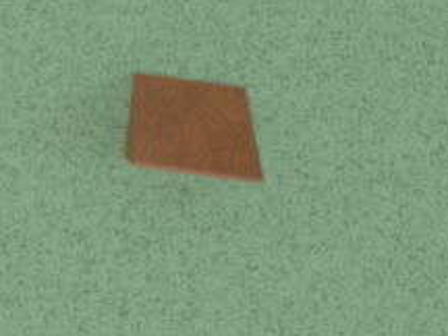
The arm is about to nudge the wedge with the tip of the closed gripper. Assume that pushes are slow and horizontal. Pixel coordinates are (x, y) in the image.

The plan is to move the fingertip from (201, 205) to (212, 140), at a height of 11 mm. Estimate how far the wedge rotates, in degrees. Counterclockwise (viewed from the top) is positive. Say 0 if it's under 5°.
21
